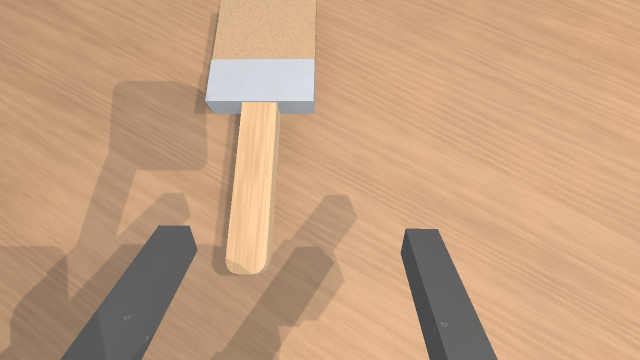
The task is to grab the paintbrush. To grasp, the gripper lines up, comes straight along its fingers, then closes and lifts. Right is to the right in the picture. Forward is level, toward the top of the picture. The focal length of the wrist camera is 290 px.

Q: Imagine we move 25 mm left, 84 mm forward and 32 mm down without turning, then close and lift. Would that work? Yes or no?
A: Yes

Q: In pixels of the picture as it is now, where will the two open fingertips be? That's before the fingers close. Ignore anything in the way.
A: (194, 85) and (326, 85)

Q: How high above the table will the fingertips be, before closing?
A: 10 mm

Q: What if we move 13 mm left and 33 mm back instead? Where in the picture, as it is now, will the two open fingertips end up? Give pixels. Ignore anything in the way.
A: (139, 342) and (367, 347)

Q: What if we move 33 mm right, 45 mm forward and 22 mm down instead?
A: (298, 142) and (454, 142)
